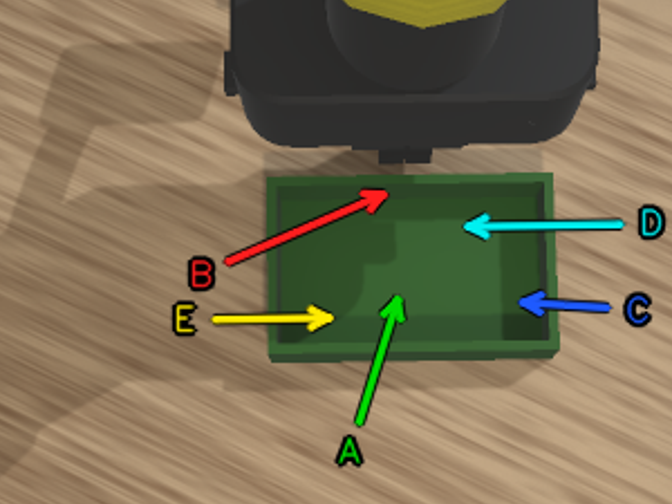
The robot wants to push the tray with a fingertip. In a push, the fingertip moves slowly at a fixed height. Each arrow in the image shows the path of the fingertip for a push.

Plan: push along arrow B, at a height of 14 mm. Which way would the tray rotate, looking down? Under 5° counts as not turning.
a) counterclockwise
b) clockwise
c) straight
b
